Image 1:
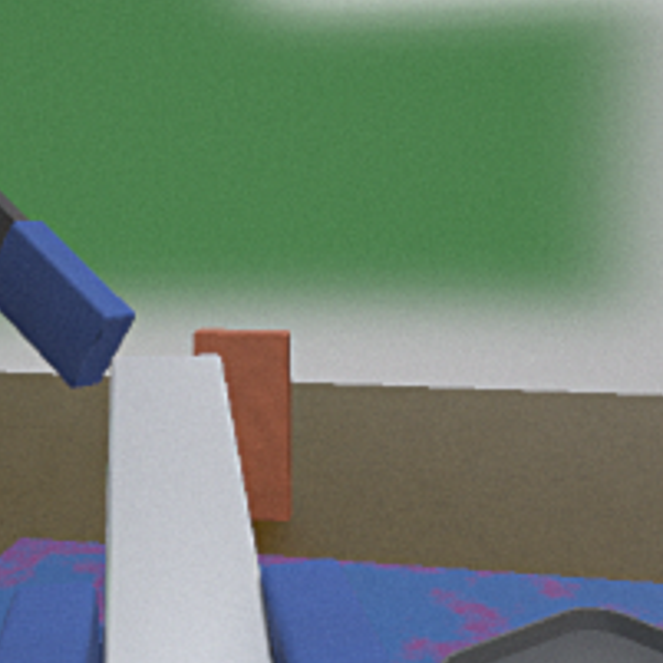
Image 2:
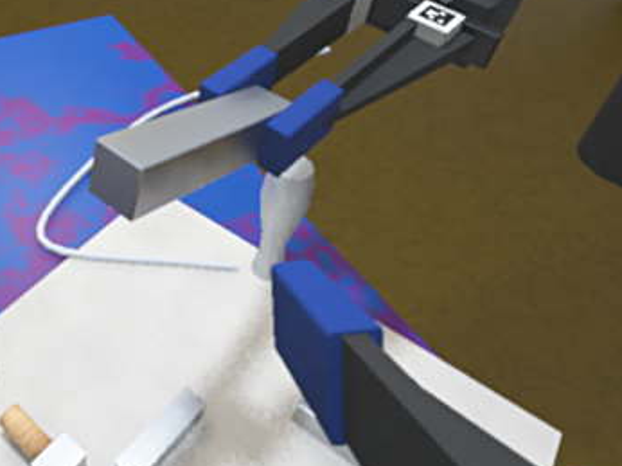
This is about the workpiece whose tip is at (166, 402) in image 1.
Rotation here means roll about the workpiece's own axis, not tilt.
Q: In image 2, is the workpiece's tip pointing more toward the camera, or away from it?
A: Toward

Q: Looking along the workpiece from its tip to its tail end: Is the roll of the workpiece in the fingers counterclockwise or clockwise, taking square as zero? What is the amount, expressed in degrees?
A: Counterclockwise, 4°
